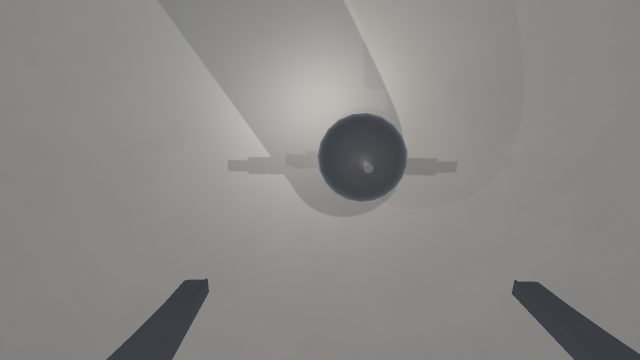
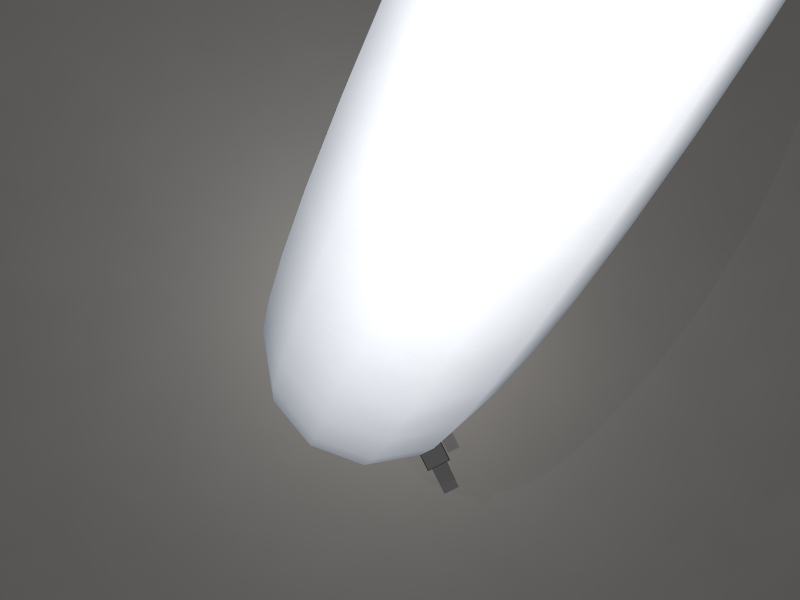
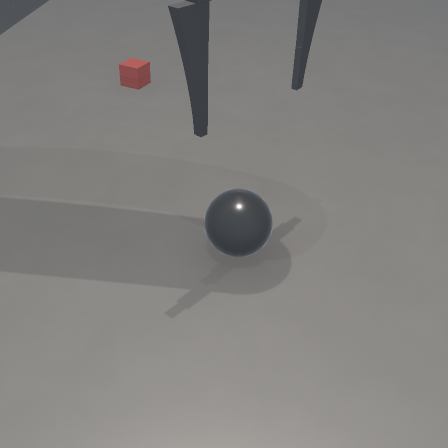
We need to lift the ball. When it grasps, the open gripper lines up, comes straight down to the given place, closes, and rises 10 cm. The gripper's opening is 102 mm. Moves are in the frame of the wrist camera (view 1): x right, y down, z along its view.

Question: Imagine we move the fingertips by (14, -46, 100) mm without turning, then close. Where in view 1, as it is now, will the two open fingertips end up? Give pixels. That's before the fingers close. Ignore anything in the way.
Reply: (284, 163) and (440, 164)

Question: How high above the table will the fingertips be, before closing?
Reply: 37 mm

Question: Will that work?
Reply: Yes
